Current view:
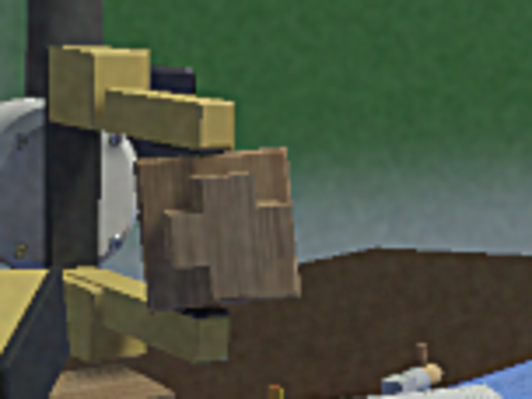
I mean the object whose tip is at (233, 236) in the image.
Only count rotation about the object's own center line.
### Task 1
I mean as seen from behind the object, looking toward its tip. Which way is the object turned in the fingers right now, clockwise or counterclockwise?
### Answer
clockwise
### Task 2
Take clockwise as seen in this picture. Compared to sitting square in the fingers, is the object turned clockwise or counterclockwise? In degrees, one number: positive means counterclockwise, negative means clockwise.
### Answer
6
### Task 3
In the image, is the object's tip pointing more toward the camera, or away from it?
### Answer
toward
